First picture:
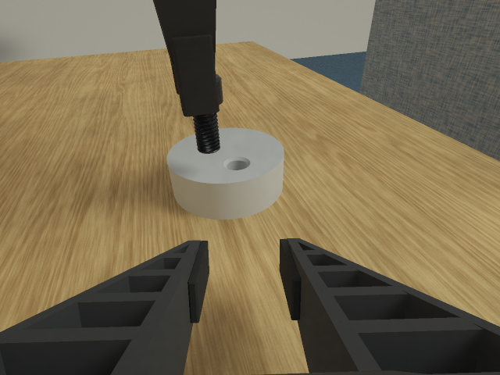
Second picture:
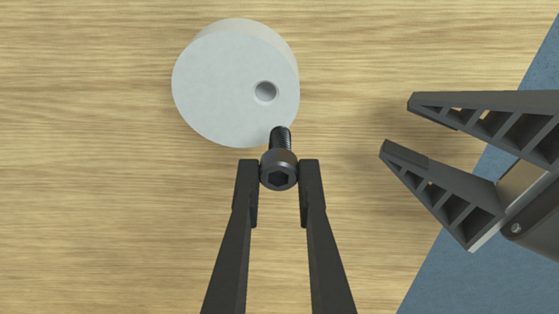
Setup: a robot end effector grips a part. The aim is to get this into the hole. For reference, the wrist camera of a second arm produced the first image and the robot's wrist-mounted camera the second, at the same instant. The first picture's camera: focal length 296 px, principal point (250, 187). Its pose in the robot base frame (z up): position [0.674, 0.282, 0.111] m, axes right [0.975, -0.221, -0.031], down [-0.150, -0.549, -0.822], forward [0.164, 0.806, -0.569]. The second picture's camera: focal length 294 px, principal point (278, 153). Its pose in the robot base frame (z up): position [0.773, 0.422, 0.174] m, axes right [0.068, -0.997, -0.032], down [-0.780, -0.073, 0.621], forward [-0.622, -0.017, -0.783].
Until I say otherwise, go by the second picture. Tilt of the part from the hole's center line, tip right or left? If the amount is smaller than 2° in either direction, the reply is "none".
none

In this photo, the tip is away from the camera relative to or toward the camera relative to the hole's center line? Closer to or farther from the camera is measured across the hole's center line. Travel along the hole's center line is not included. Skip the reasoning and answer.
away

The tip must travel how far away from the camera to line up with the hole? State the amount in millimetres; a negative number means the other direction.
-15.2
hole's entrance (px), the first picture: (236, 163)
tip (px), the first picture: (209, 148)
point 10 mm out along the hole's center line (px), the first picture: (235, 147)
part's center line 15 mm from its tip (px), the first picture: (205, 121)
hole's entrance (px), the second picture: (265, 93)
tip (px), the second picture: (280, 134)
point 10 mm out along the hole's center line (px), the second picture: (264, 102)
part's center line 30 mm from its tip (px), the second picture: (278, 170)
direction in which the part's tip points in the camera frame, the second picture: [0.03, -0.62, 0.78]
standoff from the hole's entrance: 16.5 mm
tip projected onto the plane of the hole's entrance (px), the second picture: (281, 118)
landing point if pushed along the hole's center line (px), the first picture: (212, 176)

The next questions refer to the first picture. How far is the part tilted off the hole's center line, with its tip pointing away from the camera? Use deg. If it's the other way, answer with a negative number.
0

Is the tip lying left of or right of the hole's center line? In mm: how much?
left, 14.3 mm

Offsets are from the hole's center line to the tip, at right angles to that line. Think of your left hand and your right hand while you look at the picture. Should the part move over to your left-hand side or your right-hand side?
It should move over to the right-hand side.

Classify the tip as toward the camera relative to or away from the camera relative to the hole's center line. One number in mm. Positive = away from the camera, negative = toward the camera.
-11.6

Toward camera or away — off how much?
11.6 mm toward the camera.
